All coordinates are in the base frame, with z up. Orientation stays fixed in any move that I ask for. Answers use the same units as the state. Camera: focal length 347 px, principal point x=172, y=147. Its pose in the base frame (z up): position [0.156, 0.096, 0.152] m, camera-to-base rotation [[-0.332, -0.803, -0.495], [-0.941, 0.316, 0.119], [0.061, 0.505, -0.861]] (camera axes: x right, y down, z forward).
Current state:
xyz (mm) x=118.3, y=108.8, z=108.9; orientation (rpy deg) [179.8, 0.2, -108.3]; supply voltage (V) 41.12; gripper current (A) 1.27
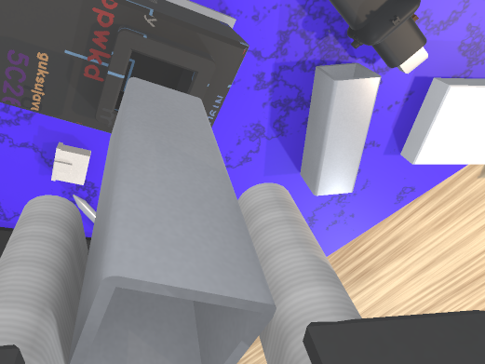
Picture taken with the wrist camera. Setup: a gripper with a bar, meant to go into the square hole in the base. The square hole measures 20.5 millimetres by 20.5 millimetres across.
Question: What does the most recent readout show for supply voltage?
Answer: 41.12 V

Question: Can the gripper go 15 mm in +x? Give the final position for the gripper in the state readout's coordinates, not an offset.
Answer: x=133.3, y=108.8, z=108.9

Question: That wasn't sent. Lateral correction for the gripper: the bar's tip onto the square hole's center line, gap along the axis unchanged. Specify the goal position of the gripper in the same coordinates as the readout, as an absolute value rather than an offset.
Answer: x=118.3, y=108.8, z=108.9
